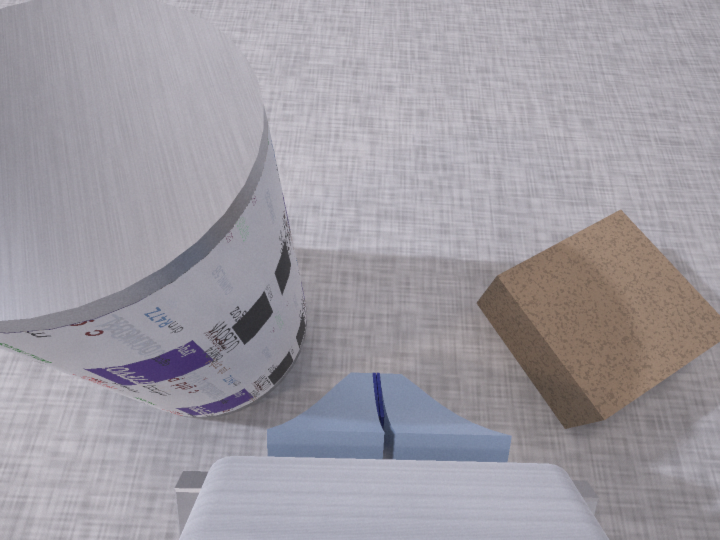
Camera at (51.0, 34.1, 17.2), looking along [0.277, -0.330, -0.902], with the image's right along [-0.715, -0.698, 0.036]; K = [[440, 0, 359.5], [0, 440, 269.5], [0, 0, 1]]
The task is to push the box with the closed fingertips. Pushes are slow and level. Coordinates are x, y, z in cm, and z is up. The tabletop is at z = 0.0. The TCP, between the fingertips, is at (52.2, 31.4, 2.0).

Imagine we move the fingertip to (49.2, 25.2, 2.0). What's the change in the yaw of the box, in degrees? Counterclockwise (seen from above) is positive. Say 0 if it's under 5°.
0

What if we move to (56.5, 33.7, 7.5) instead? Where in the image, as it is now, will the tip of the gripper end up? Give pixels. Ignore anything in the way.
(193, 284)
